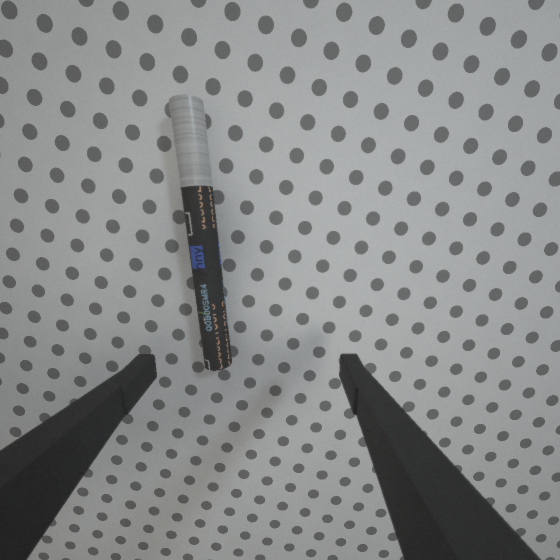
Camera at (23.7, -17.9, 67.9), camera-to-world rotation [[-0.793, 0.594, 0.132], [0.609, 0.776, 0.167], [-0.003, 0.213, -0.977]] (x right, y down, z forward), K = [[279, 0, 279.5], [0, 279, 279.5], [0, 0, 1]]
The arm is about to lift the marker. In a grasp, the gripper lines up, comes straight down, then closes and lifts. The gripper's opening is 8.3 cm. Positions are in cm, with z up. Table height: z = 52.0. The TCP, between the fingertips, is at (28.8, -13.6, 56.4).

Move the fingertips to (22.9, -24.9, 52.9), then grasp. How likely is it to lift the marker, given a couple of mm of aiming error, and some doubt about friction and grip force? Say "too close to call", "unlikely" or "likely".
too close to call
